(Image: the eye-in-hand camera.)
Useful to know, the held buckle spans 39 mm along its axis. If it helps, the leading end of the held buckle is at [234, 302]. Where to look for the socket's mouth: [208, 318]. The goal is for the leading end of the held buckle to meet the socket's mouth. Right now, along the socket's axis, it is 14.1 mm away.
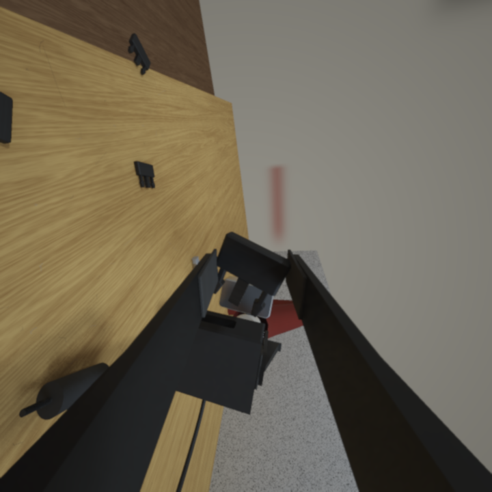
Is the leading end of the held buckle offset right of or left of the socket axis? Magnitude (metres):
0.015 m right
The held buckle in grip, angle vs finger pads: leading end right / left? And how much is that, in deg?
21.6° left
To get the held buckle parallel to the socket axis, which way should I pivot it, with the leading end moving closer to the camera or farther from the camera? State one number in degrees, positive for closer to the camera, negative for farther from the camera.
4.9
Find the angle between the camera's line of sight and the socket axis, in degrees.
48.7
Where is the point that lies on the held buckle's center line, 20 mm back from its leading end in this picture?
[246, 275]
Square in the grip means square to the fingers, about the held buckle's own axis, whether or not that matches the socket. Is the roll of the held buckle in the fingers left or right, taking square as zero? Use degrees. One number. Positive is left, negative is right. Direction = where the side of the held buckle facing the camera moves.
17.0
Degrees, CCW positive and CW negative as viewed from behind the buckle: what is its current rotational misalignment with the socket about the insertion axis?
-6.0°
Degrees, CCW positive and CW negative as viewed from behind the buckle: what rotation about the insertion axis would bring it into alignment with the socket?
6.0°
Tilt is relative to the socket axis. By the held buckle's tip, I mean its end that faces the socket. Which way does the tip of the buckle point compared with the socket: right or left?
Left
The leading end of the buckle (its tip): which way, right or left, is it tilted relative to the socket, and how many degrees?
Left, 15.5°
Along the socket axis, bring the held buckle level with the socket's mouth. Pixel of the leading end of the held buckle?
[232, 320]
